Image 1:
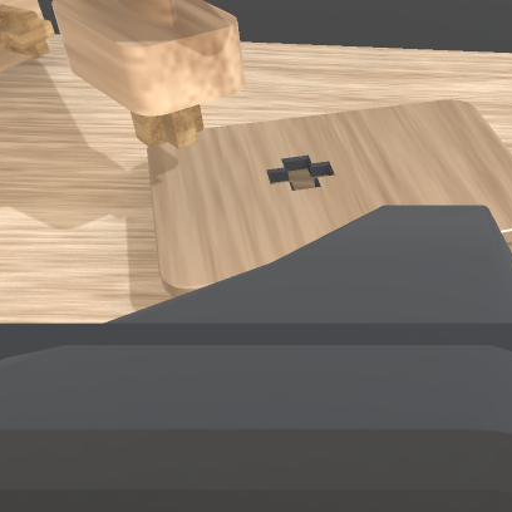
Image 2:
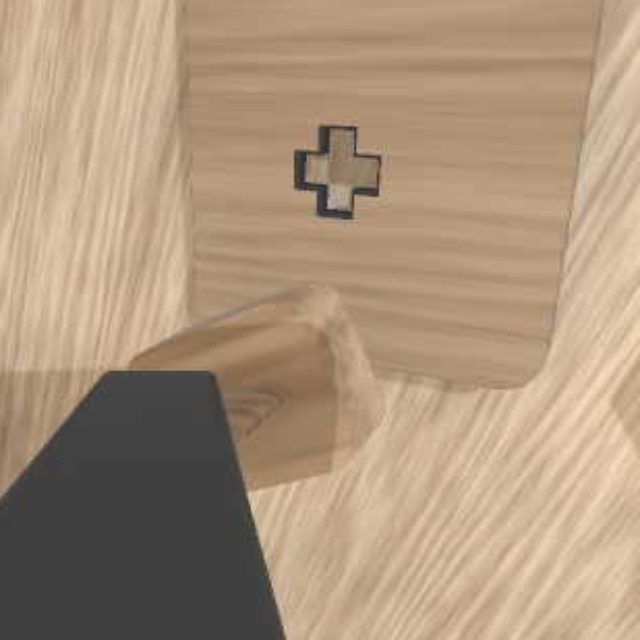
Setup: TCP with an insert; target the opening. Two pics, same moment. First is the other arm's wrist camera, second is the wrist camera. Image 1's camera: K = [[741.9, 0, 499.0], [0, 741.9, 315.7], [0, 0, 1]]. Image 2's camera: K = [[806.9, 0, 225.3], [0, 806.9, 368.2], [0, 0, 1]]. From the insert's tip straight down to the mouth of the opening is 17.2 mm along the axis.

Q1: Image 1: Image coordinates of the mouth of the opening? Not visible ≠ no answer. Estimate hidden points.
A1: (300, 172)

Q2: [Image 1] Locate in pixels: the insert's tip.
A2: (171, 135)

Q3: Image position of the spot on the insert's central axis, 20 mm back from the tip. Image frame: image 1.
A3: (154, 57)

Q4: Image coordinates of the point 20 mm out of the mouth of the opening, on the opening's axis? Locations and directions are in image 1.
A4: (291, 106)

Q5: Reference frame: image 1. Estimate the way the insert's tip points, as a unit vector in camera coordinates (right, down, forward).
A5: [-0.09, 0.75, 0.65]

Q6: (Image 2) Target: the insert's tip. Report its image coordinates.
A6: (308, 351)

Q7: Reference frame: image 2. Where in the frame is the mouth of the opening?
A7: (336, 173)

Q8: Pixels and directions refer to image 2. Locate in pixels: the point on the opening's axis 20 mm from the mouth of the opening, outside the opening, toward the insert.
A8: (293, 192)

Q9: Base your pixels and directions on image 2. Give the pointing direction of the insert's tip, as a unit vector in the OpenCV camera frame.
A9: [0.49, -0.33, 0.81]

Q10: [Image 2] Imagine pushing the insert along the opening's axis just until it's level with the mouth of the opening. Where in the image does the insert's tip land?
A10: (341, 322)

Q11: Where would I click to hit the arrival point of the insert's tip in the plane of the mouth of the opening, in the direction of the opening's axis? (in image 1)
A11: (186, 193)

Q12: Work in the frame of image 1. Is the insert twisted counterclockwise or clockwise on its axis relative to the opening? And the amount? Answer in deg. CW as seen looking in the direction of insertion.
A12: Counterclockwise, 28 degrees

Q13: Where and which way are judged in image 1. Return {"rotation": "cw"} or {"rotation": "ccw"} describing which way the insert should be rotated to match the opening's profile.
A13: {"rotation": "cw"}

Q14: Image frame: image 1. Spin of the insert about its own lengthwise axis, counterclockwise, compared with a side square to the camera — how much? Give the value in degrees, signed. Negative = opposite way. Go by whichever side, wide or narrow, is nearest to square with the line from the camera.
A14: 26

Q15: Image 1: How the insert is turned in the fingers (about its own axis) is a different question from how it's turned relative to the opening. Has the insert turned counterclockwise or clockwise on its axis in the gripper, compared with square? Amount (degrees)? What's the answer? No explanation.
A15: Counterclockwise, 29 degrees

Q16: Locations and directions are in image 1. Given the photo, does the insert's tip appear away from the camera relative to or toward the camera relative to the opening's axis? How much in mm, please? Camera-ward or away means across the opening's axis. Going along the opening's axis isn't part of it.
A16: Toward, 3.5 mm

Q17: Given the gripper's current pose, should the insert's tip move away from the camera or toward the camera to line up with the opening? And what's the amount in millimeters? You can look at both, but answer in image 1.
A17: Away, 3.5 mm

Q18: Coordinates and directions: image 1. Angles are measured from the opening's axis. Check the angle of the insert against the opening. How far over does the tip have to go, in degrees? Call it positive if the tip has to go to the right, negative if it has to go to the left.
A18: +2°

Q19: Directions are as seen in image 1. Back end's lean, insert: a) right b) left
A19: a

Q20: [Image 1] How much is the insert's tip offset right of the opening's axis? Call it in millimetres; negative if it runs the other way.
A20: -30.4

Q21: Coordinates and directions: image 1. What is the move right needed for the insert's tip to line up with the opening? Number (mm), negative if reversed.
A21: 30.4
